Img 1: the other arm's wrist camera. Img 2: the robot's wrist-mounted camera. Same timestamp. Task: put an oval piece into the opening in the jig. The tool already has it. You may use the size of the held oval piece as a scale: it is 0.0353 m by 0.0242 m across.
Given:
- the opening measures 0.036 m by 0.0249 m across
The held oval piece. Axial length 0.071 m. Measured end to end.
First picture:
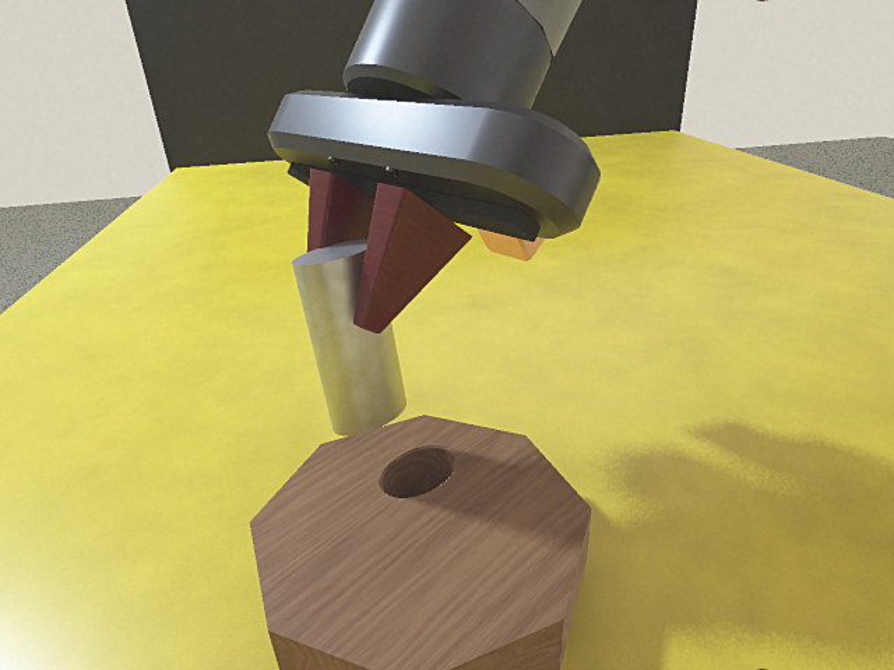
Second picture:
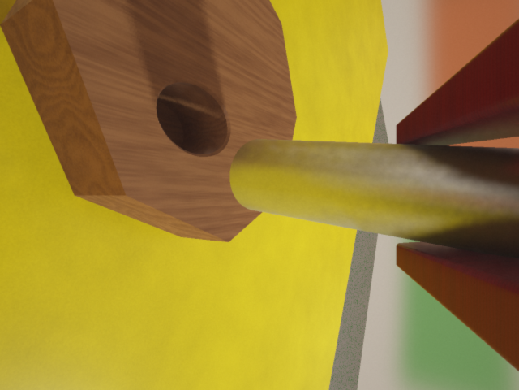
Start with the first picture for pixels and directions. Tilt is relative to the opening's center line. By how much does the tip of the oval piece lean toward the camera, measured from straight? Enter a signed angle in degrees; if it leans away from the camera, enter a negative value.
5.9°

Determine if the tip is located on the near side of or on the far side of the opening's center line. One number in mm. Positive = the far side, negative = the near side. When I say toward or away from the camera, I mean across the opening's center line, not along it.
12.4

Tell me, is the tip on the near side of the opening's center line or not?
No

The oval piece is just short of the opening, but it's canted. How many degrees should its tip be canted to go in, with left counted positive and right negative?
+4.4°

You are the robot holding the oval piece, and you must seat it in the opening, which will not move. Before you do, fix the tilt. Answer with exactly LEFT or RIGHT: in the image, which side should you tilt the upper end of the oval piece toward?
RIGHT
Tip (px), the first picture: (370, 414)
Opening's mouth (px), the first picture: (419, 470)
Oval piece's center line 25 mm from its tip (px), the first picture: (359, 361)
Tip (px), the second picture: (261, 175)
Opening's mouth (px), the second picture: (198, 119)
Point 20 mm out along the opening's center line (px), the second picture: (244, 111)
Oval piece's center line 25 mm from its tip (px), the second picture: (332, 183)
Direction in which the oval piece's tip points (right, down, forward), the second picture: [-0.84, -0.13, 0.53]
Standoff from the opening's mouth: 22.6 mm
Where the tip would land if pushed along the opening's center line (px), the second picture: (211, 177)
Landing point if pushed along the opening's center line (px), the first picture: (376, 456)

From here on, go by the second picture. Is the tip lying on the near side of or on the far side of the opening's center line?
Far side

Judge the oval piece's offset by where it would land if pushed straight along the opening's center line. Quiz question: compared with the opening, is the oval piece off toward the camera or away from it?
Away from it
